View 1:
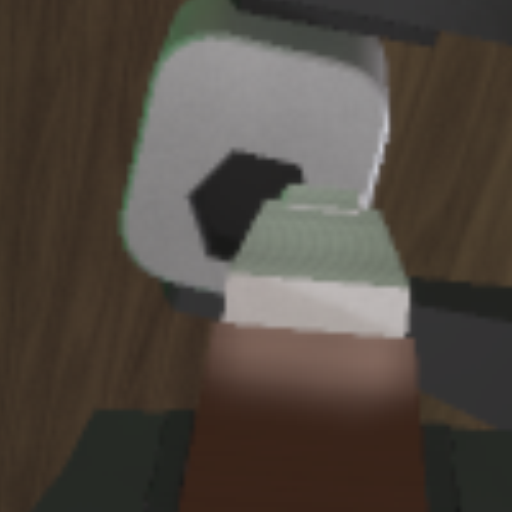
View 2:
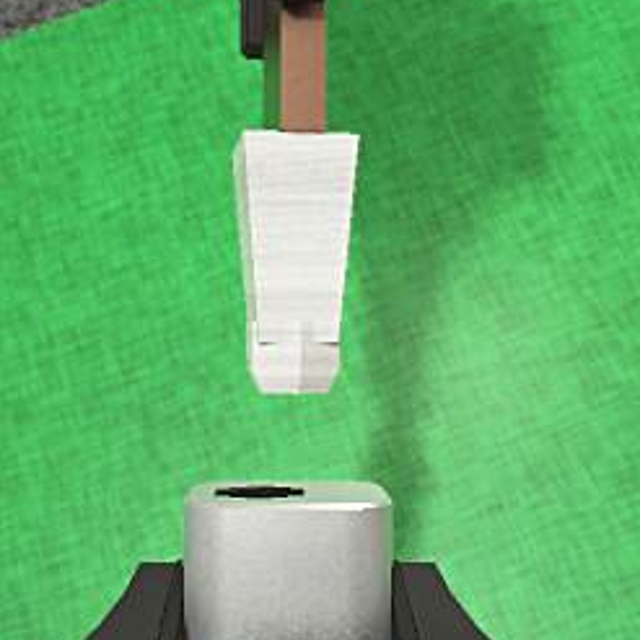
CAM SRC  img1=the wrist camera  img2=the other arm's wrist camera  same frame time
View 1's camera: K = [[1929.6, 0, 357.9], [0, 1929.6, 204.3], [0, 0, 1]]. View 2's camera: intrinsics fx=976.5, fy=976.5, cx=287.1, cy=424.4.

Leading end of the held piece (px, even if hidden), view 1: (319, 231)
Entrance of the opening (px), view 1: (252, 211)
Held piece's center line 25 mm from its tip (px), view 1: (314, 318)
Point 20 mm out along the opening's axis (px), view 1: (243, 272)
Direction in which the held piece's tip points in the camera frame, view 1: [0.00, -0.32, 0.95]
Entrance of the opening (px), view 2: (259, 491)
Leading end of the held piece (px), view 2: (292, 392)
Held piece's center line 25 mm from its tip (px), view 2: (292, 218)
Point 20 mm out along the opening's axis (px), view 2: (259, 362)
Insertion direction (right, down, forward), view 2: [0.00, 1.00, 0.06]
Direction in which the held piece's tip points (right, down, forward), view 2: [0.00, 1.00, 0.06]
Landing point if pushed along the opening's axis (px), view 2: (292, 498)
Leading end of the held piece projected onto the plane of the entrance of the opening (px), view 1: (321, 186)
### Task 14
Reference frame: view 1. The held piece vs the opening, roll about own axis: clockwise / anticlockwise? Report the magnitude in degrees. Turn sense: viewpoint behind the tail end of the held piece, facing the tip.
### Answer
Anticlockwise, 9°
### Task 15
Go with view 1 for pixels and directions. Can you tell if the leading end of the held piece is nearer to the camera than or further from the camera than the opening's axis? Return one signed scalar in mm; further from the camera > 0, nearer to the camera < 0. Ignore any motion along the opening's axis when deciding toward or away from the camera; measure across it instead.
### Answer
-4.0
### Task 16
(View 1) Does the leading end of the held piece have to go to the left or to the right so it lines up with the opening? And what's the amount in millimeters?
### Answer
Left, 7.6 mm
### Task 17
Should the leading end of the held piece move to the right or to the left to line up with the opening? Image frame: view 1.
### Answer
Left
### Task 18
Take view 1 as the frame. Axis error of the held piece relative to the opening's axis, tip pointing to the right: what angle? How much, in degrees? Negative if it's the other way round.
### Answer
0
